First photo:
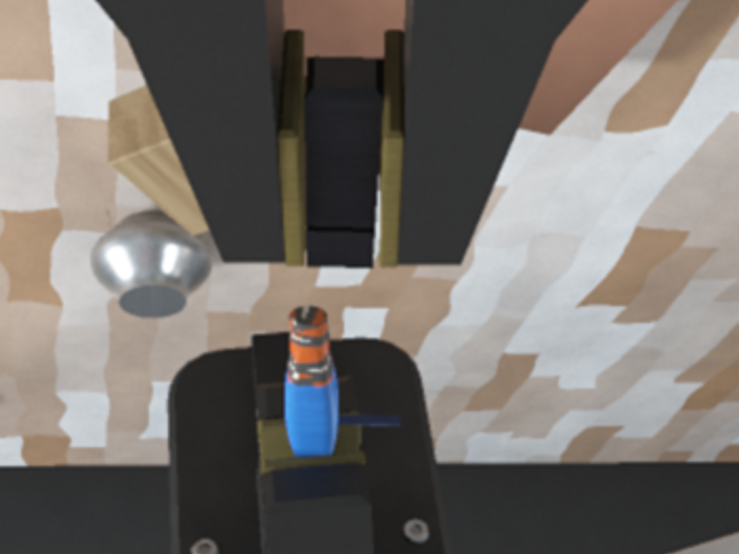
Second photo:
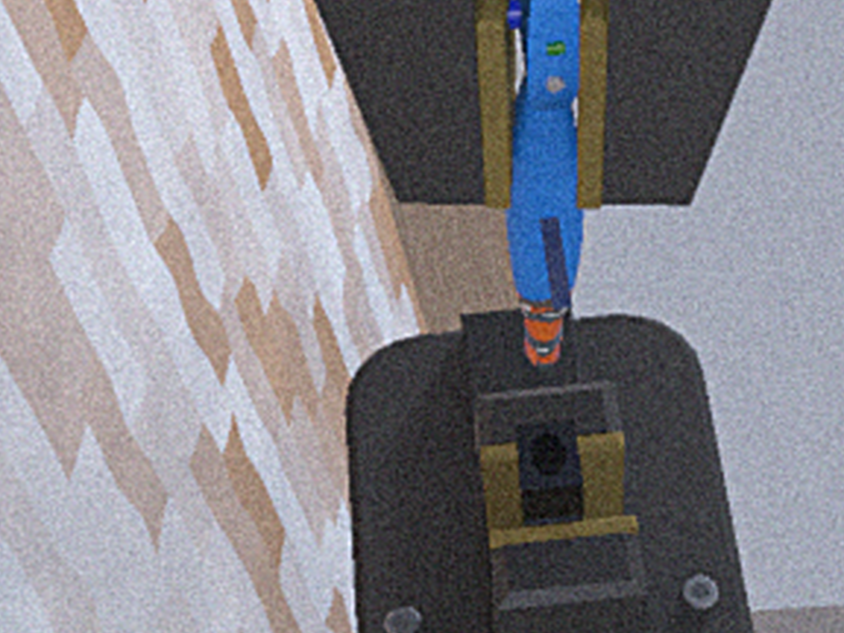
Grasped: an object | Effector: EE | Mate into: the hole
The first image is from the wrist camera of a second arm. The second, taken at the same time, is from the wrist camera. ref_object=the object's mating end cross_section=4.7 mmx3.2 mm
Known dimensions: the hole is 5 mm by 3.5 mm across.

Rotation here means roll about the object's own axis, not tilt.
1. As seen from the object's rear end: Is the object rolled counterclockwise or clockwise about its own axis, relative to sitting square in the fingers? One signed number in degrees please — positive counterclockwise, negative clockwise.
+8
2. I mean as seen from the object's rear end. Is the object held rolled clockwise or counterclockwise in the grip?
counterclockwise
